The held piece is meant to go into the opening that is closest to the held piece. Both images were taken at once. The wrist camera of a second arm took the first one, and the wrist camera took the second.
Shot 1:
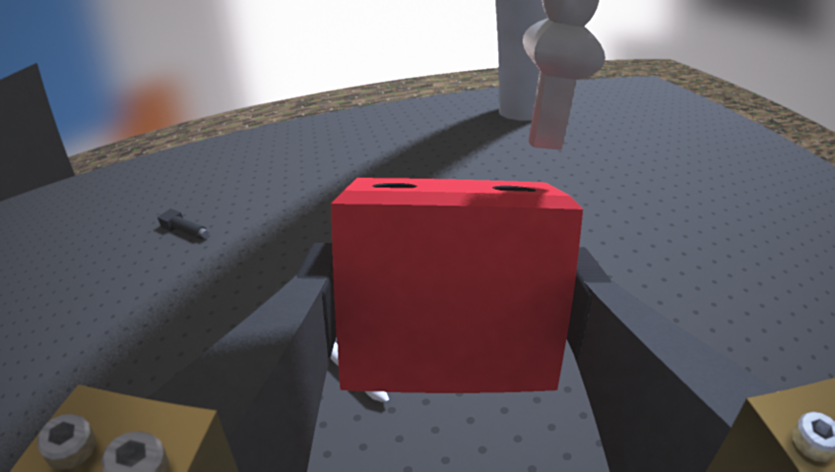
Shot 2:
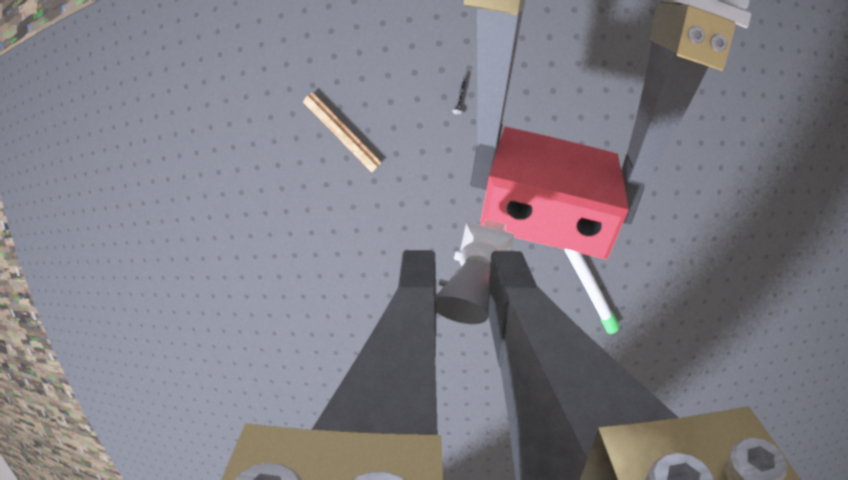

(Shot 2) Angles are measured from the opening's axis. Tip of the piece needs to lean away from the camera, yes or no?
No
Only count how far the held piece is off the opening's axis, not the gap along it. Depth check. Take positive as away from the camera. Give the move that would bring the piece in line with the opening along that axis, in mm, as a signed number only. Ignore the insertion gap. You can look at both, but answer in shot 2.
-3
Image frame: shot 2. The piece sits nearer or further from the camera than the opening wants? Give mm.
Further, 3 mm.
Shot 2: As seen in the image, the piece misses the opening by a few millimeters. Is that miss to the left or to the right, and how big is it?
To the left, 7 mm
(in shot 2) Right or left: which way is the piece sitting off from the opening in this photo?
left
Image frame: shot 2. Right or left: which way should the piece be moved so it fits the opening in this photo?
right
